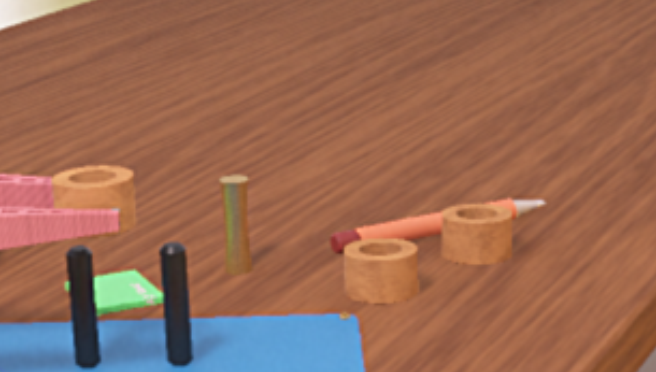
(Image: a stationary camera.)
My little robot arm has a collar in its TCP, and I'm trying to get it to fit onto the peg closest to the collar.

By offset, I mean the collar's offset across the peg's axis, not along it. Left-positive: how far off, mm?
-7.9 mm
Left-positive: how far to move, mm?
7.9 mm
